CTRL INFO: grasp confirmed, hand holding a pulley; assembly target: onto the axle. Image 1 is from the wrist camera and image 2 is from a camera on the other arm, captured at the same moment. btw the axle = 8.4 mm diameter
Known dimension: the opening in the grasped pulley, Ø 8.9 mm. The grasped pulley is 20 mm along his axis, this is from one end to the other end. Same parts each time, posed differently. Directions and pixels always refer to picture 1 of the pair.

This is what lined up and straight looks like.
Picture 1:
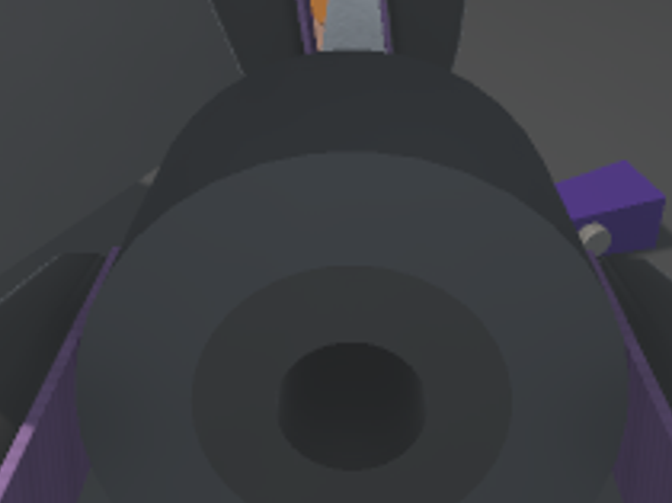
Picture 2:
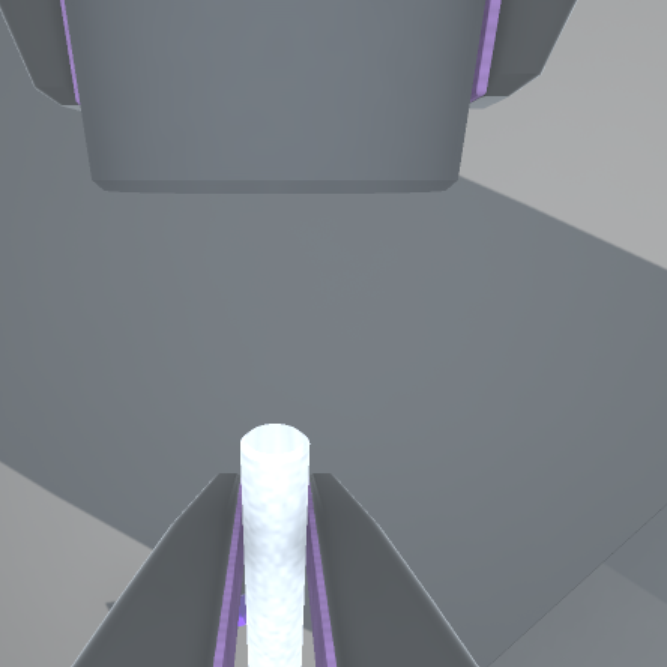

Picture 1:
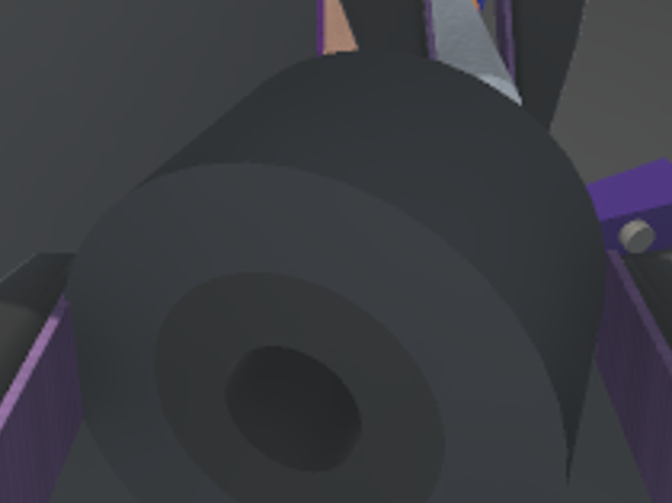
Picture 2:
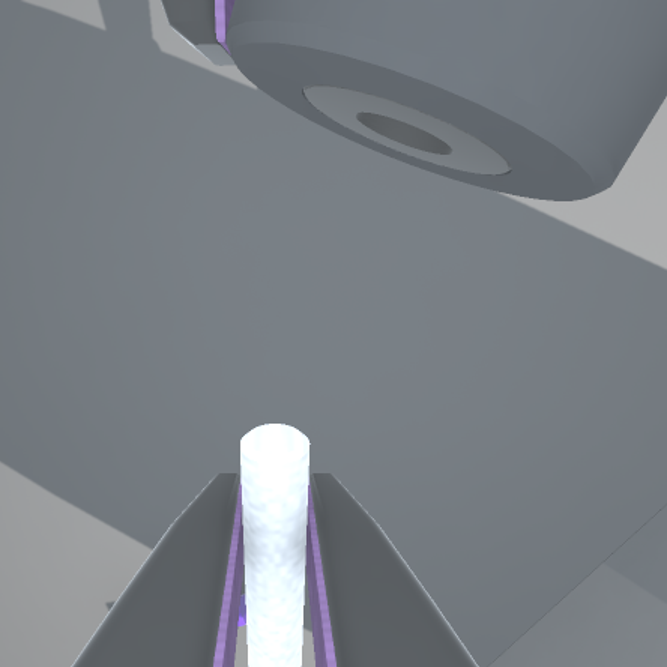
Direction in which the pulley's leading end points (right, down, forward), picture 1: [0.35, -0.34, 0.87]
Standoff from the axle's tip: 31.8 mm

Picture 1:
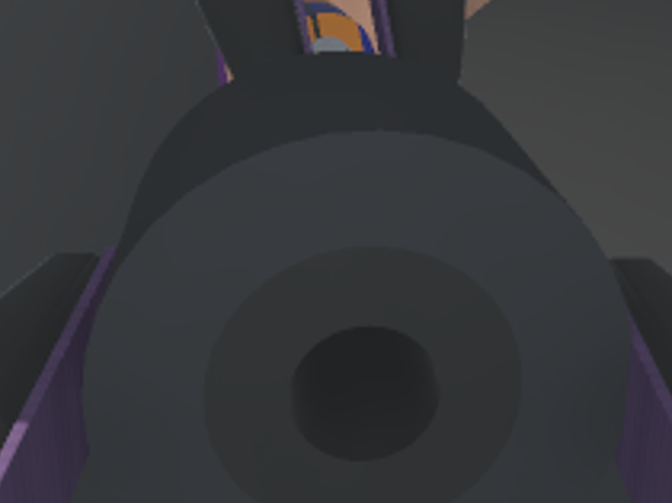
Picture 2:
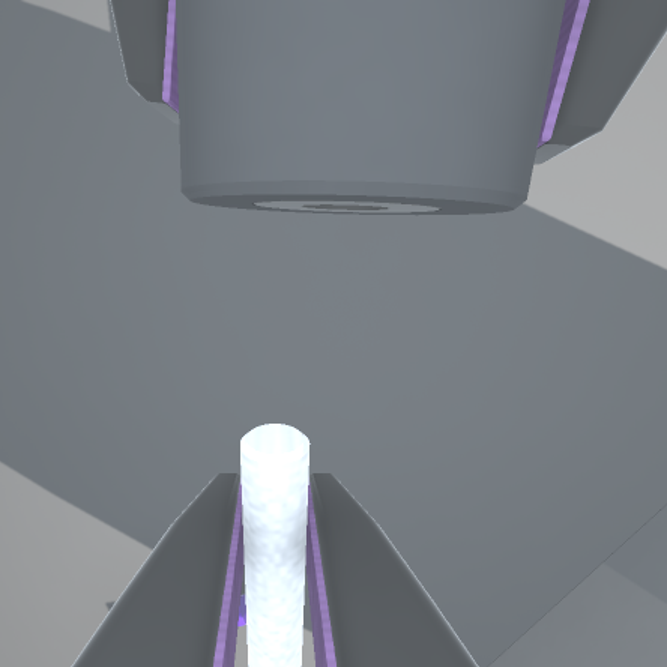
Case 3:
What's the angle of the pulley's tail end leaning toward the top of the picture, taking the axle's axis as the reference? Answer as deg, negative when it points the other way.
-6
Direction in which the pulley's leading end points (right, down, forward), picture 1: [-0.09, -0.24, 0.97]
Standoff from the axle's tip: 25.7 mm

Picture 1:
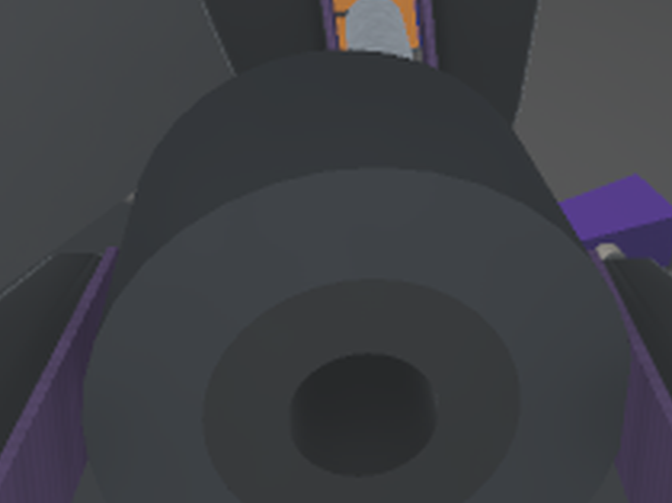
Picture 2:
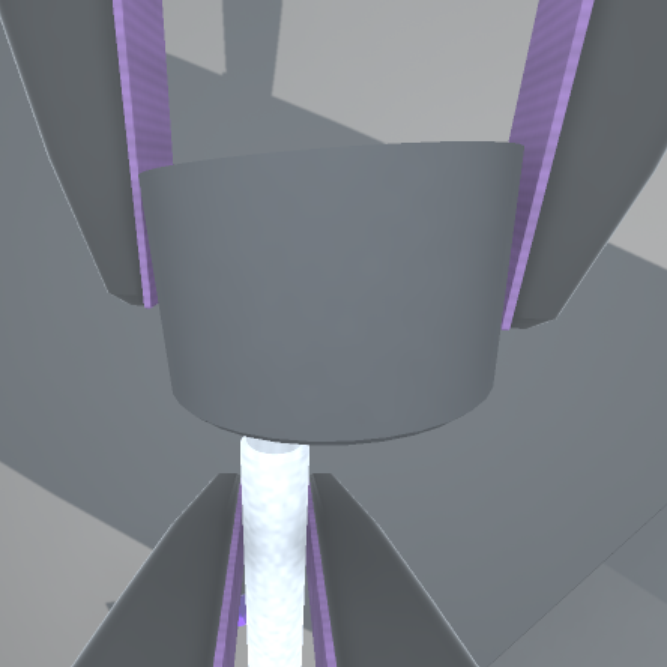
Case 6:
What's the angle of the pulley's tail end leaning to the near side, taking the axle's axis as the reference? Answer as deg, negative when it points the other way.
-2
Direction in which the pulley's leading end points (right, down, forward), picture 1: [-0.08, -0.35, 0.93]
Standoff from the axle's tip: 9.6 mm
